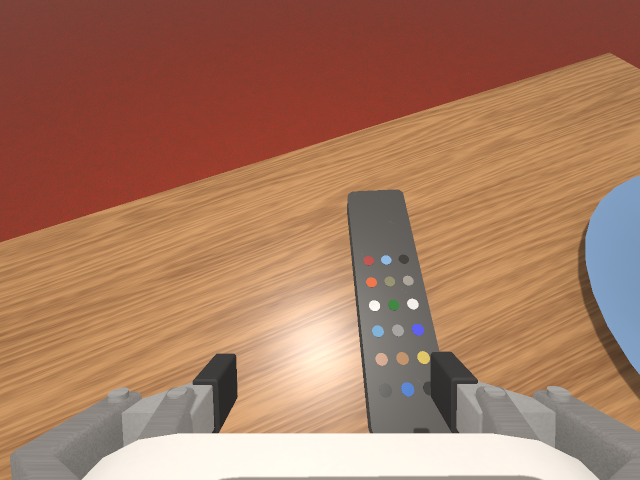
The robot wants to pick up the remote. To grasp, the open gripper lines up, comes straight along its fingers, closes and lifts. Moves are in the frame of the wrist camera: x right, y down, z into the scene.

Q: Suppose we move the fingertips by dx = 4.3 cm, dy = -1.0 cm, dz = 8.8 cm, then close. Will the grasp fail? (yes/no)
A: yes

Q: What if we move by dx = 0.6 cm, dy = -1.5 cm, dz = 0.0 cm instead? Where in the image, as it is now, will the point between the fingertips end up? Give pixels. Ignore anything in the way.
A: (349, 329)

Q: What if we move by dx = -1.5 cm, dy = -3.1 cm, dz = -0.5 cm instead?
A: (285, 284)

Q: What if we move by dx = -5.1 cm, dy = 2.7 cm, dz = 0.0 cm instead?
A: (181, 455)

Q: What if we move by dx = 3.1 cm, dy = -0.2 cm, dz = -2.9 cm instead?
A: (463, 419)

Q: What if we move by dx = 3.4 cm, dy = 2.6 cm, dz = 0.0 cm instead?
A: (432, 451)

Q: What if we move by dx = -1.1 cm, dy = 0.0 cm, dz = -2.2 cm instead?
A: (293, 412)

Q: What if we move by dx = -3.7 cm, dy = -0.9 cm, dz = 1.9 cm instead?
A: (238, 332)

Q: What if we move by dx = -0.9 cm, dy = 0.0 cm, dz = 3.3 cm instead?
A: (309, 342)
